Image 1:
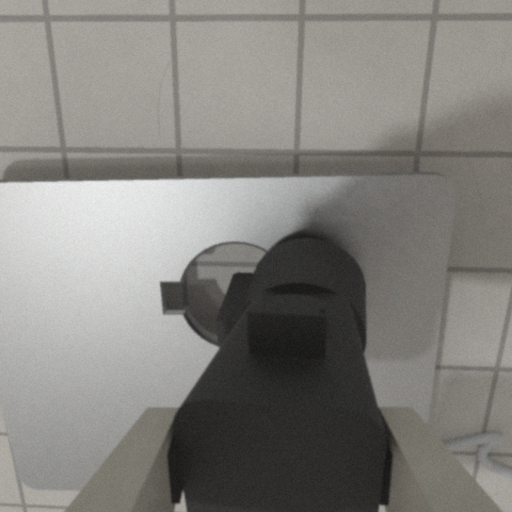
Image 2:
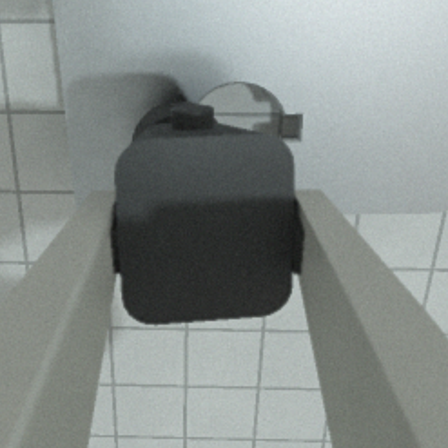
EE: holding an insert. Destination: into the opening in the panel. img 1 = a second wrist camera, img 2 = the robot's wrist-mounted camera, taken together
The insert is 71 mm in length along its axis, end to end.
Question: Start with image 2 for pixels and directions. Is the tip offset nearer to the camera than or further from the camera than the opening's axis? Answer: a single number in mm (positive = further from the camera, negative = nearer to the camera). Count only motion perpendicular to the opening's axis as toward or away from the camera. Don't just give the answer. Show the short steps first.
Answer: Image 2: tip at [177, 145], opening at [237, 129]
Image 1: tip at [308, 287], opening at [236, 298]
Let g be the gap along the axis, d the offset away from image 2's camera, and s the offset to the right in image 2
s ≈ -20.9 mm
In image 2 it looks 0.6 mm out along the axis: 0.38 g + 0.91 d + 0.15 s = 0.6
In image 1 it looks -7.1 mm out along the axis: 0.39 g - 0.88 d + 0.28 s = -7.1
Solving: g = 3.1 mm, d = 2.8 mm
Answer: 2.8
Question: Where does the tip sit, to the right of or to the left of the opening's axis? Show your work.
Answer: Tip at [177, 145], opening at [237, 129]
Gap along the axis ≈ 3.1 mm
Pushed straight in, it lands at [177, 142]
Its miss has a component of 60.7 px to the left
Scale that way ≈ 2.91 px/mm
Offset = 60.7 / 2.91 = 20.9 mm
Answer: Left
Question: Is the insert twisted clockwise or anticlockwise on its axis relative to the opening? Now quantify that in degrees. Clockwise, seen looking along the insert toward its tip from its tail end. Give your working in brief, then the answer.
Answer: Across its tip, its midline runs from [126, 148] to [228, 143]
Matched to the opening, that would run from [126, 148] to [228, 143]
So it's rolled about 0°
Answer: 0°
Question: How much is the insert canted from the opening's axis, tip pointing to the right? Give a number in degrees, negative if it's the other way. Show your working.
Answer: Tip at [177, 145]
50 mm back along its center line: [194, 196]
If it were straight, that would be at [173, 227]
The difference has a component of 24.3 px to the right
At about 4.07 px/mm, that's 24.3 / 4.07 = 6.0 mm
Its tail end leans asin(6.0 / 50) = 7° that way, so its tip points to the left
Answer: -7
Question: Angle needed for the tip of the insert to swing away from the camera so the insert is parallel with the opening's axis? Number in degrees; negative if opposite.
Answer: -9
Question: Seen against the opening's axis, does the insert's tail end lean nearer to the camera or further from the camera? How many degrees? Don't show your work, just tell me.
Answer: 9° nearer
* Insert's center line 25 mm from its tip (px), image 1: [300, 339]
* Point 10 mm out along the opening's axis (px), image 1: [233, 311]
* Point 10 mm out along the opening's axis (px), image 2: [240, 140]
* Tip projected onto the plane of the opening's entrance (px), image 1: [308, 283]
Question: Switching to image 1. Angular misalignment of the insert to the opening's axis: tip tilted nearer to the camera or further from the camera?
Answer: Nearer
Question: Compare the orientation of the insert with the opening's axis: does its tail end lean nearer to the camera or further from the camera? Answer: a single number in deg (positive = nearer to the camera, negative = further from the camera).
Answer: -10
